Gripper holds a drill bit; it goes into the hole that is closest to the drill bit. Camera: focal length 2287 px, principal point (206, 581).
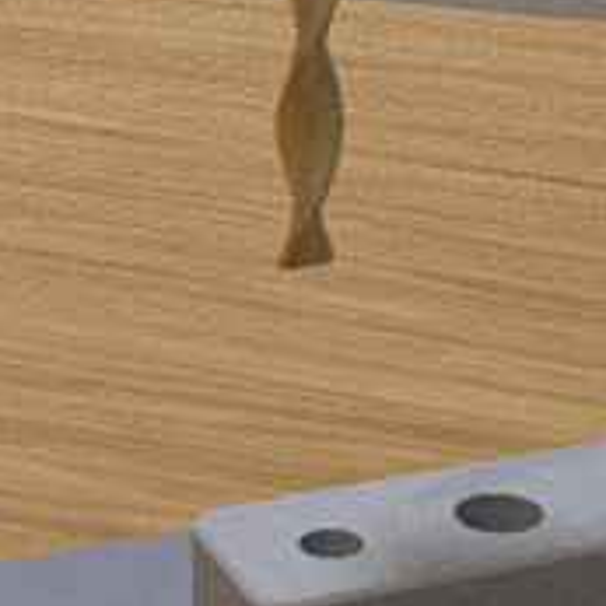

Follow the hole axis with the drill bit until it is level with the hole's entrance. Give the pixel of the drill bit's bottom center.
(303, 543)

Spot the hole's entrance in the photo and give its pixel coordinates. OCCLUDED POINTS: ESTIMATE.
(331, 543)

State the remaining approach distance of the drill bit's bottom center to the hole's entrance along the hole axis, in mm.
44.6 mm

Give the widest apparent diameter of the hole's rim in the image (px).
67 px

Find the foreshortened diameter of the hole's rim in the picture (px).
30 px

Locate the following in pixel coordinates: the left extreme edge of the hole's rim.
(297, 543)

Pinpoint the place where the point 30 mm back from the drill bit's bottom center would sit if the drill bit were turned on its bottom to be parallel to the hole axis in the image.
(307, 52)

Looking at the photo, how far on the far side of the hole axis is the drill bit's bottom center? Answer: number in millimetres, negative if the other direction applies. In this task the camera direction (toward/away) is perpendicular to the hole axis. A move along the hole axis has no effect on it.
0.0

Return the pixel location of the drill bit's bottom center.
(306, 262)

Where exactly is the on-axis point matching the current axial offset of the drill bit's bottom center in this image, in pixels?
(335, 262)

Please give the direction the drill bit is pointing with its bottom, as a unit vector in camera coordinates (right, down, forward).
[0.00, 0.90, 0.43]
